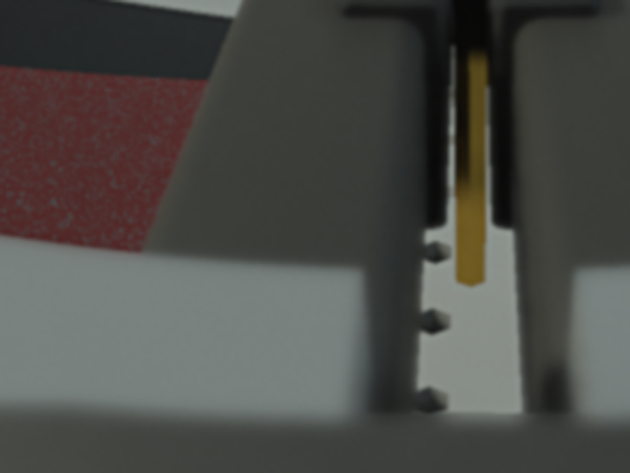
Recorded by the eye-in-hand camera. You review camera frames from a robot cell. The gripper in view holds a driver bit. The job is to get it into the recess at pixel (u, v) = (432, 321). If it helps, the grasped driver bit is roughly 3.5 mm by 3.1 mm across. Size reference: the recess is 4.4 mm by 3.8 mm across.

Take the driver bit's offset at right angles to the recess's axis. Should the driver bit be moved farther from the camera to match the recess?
No

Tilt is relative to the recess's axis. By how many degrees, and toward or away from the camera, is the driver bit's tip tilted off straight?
4 degrees, toward the camera.

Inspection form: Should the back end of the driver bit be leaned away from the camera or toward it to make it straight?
The back end should be leaned 4° toward the camera.

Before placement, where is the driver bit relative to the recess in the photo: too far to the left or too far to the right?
It's too far to the right.

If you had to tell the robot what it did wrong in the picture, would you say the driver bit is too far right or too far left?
I'd say it's too far right.
